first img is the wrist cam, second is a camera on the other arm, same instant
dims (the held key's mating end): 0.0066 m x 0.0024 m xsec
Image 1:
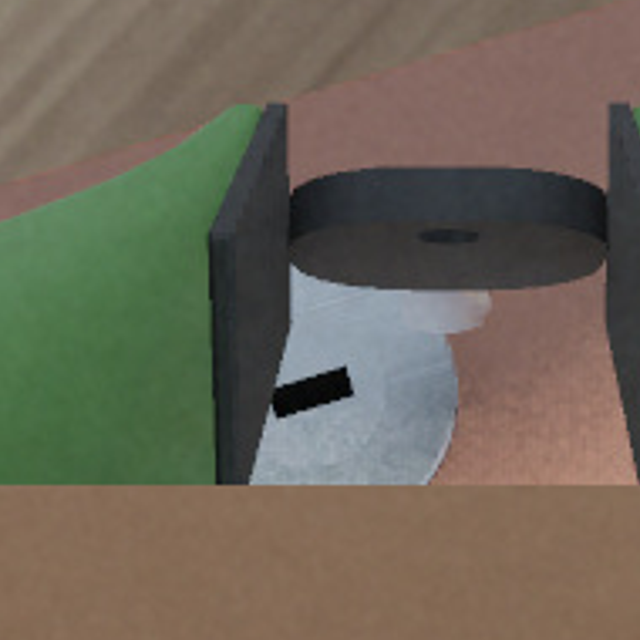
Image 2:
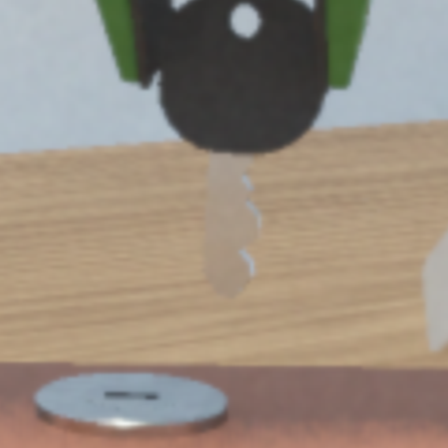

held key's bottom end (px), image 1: [444, 317]
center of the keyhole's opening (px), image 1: [311, 392]
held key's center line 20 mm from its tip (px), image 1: [446, 261]
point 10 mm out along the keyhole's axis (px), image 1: [301, 373]
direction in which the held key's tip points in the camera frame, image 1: [-0.02, 0.25, 0.97]
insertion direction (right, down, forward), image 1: [0.00, 0.25, 0.97]
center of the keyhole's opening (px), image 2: [131, 396]
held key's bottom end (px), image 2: [228, 295]
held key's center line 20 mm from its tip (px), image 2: [238, 139]
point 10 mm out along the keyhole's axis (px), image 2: [133, 320]
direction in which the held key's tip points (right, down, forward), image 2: [-0.02, 0.98, 0.22]
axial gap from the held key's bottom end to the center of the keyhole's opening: 13.2 mm
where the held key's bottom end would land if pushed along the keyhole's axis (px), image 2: [225, 396]
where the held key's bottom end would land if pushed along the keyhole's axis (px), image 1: [446, 346]
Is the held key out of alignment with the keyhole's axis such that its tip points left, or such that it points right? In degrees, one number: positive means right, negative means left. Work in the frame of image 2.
-1
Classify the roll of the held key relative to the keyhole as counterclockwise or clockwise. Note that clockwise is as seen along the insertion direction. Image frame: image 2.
clockwise
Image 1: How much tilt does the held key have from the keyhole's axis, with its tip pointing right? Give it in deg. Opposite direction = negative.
-1
